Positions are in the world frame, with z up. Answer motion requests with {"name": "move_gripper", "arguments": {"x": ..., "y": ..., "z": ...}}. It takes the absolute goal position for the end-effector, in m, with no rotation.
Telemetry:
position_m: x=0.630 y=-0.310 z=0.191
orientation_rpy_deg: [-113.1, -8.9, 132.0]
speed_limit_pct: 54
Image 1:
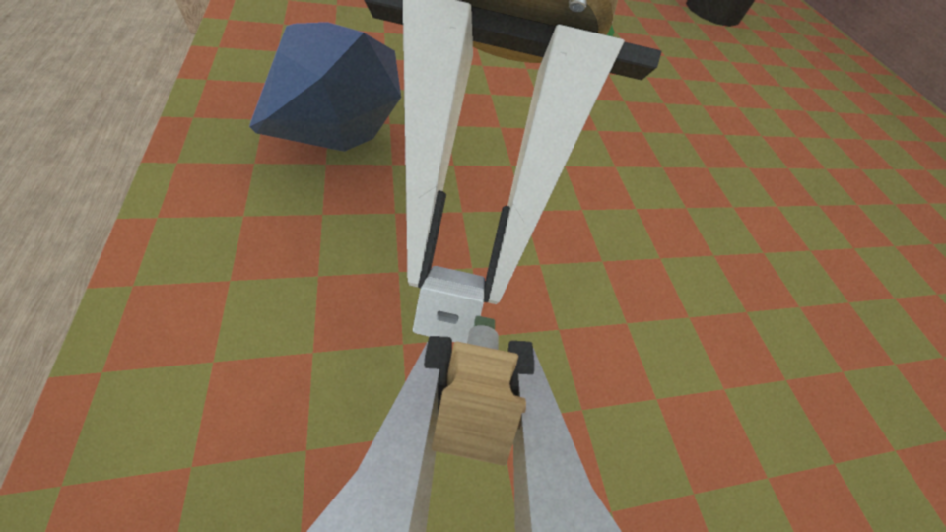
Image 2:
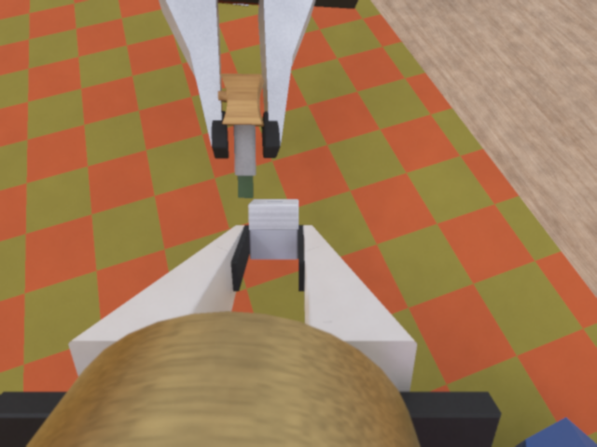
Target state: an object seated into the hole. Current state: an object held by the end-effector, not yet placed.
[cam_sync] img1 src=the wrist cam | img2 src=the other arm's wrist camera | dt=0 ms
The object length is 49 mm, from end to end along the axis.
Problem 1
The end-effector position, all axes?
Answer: x=0.630 y=-0.310 z=0.191
